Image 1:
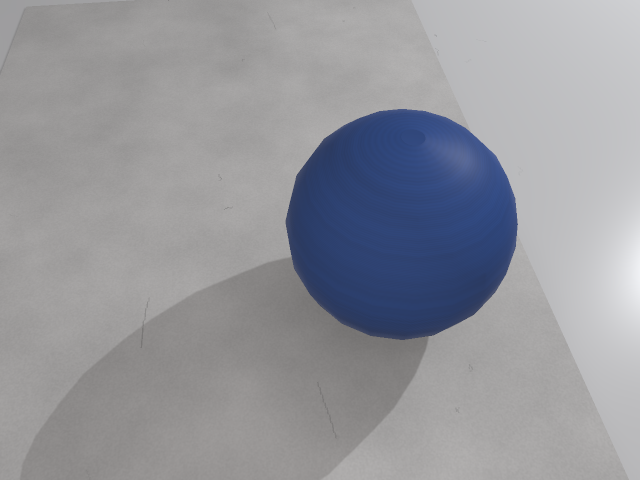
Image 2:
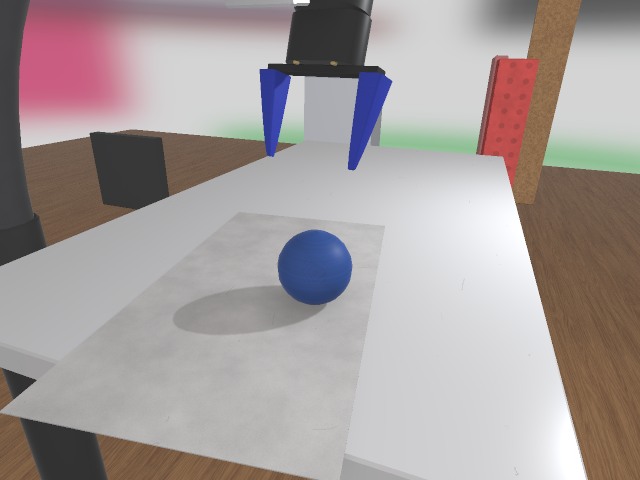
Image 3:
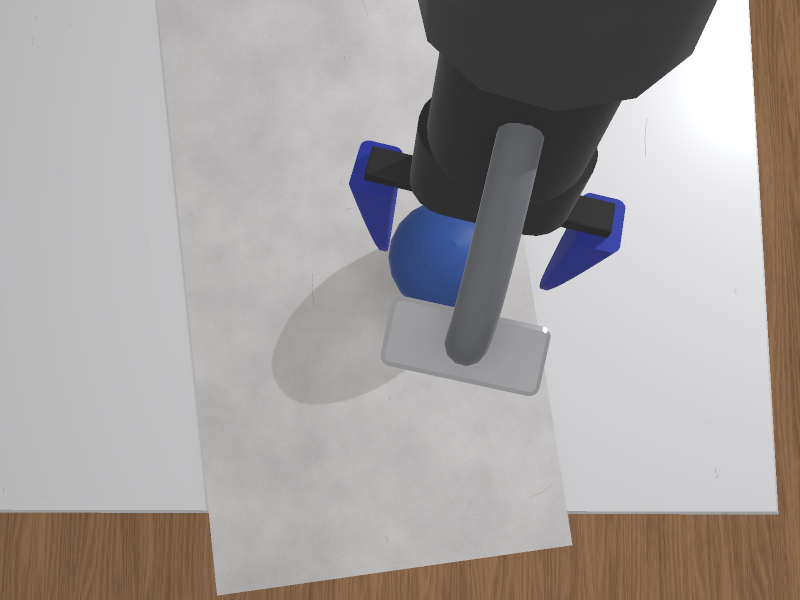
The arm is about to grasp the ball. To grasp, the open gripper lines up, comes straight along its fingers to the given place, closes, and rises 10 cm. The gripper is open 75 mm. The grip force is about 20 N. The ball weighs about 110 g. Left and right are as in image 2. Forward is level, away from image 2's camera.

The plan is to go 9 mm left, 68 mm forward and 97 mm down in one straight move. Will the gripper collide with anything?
Yes.
